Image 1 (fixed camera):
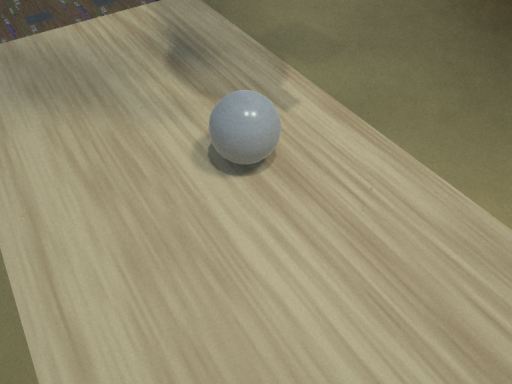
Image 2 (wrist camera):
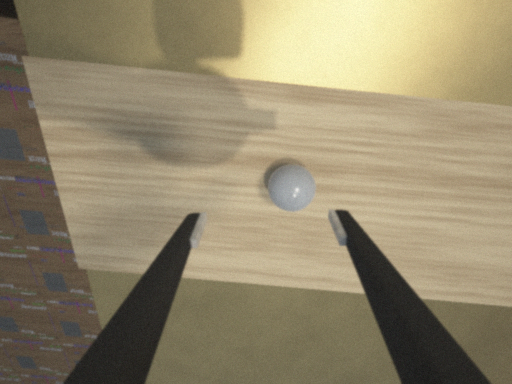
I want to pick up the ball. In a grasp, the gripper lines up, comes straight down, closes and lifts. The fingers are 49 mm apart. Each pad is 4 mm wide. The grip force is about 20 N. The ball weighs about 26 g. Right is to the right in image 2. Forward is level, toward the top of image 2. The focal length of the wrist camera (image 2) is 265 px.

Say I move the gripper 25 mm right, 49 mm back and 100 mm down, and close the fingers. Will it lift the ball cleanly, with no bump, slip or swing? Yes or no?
No
